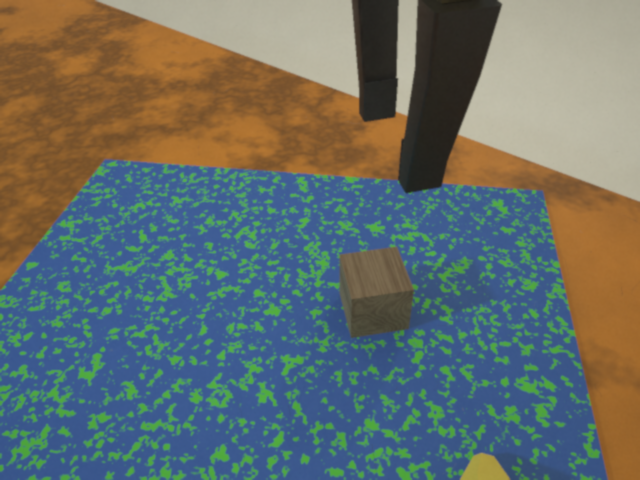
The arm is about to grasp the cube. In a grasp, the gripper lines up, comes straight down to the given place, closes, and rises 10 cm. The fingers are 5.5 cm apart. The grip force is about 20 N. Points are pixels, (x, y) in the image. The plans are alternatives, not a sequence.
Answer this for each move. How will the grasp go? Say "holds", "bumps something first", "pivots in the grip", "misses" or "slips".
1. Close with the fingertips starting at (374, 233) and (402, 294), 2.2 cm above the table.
bumps something first
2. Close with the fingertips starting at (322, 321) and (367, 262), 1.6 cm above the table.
slips
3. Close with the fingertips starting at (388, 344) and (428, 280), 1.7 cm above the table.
slips
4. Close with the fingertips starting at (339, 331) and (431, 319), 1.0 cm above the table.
holds
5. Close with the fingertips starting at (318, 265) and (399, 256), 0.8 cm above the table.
misses
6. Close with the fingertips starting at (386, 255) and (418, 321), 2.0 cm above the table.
holds
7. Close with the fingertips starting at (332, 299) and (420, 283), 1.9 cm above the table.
holds
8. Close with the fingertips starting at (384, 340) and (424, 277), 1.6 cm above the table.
slips
